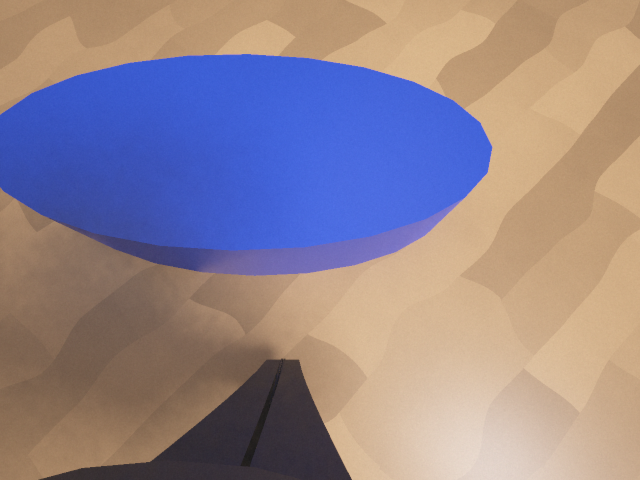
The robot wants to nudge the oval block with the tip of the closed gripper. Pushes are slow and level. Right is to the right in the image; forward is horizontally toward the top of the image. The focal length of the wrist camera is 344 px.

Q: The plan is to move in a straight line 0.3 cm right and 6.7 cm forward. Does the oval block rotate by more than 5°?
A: Yes.
